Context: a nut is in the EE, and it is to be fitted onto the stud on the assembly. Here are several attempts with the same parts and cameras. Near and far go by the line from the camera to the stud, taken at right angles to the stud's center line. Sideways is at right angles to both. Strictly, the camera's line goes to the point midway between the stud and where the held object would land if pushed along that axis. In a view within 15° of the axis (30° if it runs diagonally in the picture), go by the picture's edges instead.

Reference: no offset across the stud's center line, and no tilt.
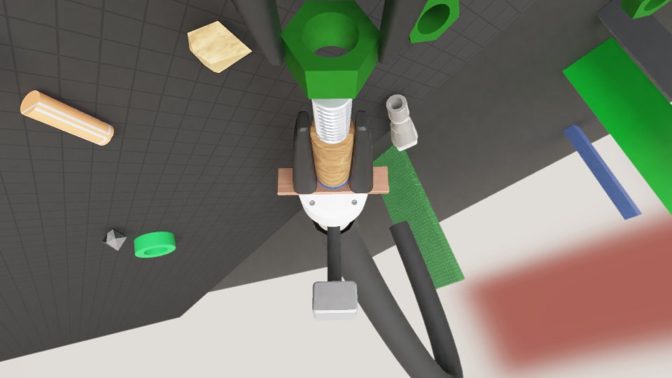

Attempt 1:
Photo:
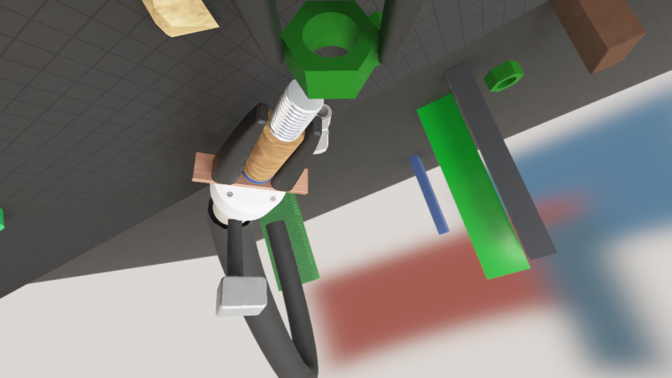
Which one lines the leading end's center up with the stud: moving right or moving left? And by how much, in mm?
left, 2.3 mm
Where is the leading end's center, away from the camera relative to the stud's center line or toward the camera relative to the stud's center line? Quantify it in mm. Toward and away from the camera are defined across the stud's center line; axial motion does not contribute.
toward, 1.7 mm
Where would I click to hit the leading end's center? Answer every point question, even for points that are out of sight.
[331, 66]
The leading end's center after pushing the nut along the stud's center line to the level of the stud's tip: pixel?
[308, 99]

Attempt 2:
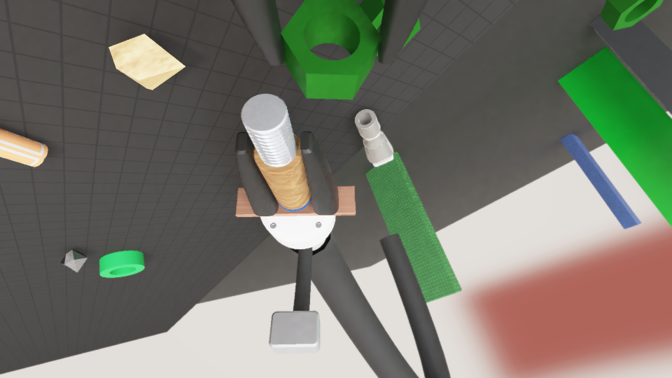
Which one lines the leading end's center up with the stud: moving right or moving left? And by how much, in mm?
left, 30.1 mm
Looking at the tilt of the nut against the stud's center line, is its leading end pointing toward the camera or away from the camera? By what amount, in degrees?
away, 6 deg
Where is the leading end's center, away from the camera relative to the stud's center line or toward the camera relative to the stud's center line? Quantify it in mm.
away, 12.9 mm
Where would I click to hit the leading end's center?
[329, 64]
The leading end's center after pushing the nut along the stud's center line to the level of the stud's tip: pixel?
[329, 75]

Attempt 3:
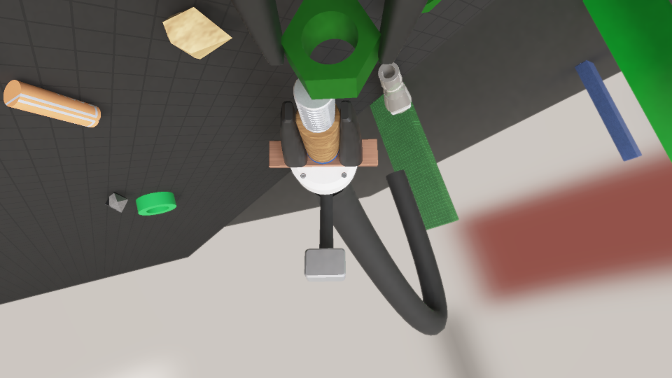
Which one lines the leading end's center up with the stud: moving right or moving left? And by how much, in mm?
left, 9.7 mm
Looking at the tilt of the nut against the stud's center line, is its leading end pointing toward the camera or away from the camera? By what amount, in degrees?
toward, 1 deg
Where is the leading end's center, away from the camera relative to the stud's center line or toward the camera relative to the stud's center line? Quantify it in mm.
away, 3.9 mm
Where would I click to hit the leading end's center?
[333, 62]
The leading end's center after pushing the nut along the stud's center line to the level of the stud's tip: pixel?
[333, 80]

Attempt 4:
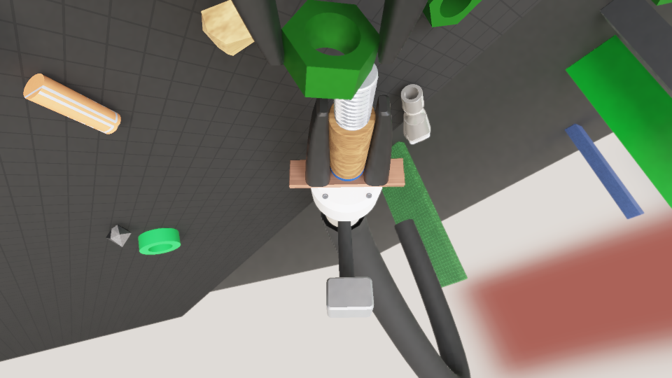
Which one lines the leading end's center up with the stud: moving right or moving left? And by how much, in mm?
right, 12.1 mm
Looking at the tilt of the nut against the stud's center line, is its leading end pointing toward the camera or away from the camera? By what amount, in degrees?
toward, 3 deg
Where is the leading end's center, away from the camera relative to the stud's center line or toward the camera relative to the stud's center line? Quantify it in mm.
toward, 3.4 mm
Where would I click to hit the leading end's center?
[327, 67]
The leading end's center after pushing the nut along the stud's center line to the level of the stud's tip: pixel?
[328, 77]

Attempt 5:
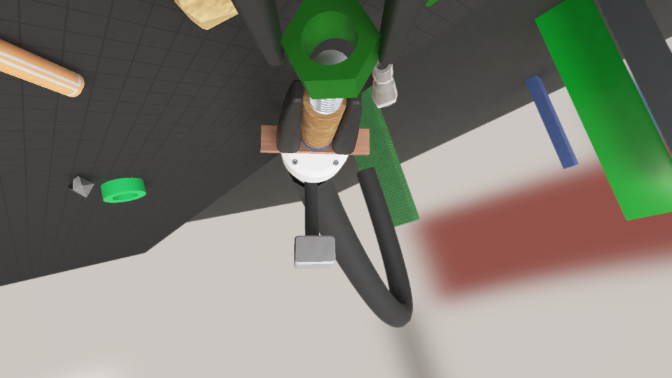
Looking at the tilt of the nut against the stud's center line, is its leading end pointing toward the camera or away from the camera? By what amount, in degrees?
away, 3 deg
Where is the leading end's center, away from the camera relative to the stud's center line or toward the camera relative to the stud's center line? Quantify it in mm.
toward, 5.5 mm
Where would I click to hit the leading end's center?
[334, 61]
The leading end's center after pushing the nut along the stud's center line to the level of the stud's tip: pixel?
[330, 79]

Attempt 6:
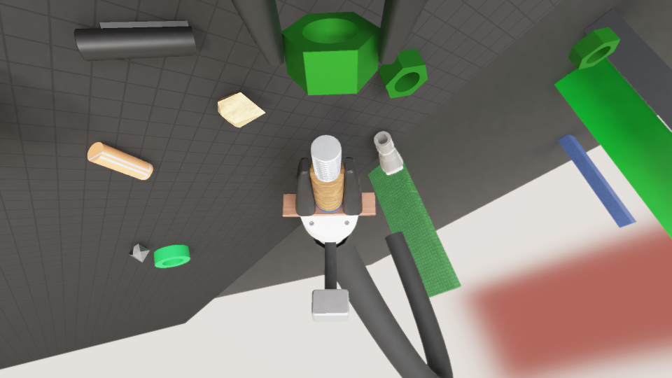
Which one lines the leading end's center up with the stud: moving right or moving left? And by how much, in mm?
left, 4.5 mm
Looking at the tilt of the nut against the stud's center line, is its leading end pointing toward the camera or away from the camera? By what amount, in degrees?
toward, 21 deg
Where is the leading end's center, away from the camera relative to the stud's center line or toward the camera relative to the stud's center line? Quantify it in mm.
toward, 2.6 mm
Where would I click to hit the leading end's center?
[332, 72]
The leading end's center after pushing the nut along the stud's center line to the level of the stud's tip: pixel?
[333, 151]

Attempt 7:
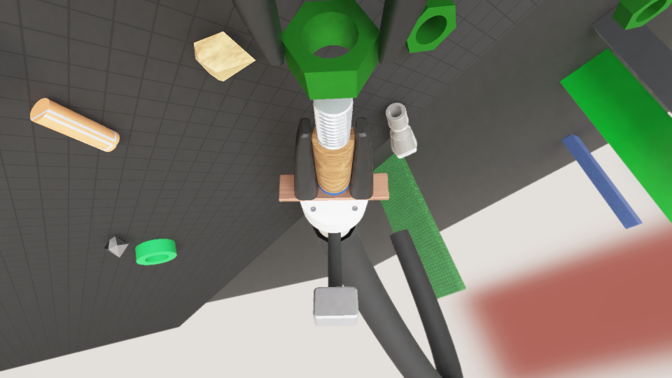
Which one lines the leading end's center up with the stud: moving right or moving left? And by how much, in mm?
0.0 mm
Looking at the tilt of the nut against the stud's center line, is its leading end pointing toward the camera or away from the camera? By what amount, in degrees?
away, 3 deg
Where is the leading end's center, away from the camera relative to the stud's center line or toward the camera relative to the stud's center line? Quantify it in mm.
toward, 0.2 mm
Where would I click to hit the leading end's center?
[332, 65]
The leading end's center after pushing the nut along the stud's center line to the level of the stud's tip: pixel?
[333, 98]
